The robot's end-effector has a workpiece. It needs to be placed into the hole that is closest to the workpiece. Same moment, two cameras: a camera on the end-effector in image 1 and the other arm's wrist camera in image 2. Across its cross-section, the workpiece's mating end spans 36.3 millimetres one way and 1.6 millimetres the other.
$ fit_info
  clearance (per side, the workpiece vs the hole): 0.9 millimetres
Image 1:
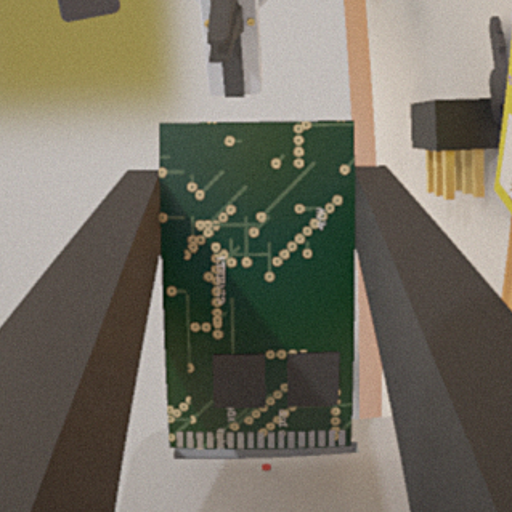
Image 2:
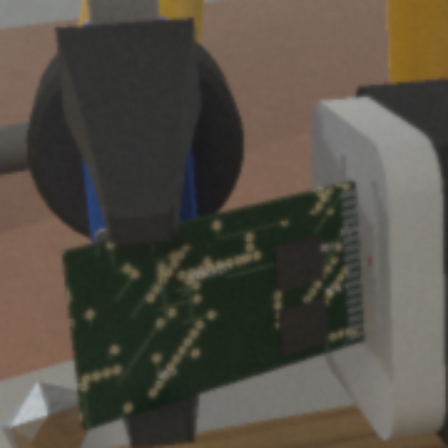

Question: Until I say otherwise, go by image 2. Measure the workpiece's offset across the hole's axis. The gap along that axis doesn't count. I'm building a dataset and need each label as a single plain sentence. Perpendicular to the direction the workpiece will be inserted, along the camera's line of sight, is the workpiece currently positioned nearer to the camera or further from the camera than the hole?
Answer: It is positioned further from the camera.
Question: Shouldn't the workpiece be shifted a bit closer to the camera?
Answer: Yes
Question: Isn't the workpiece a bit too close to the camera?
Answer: No
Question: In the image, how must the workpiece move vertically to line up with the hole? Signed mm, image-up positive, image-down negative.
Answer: -2 mm
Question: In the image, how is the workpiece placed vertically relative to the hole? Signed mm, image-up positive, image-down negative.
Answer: +2 mm
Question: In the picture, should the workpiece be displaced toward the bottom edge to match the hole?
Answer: Yes
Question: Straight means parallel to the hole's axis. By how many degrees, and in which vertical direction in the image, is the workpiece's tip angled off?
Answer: 7° up
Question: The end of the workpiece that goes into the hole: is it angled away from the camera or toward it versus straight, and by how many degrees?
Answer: Away from the camera, 16°
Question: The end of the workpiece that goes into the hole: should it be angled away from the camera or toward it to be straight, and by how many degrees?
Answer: Toward the camera, 16°
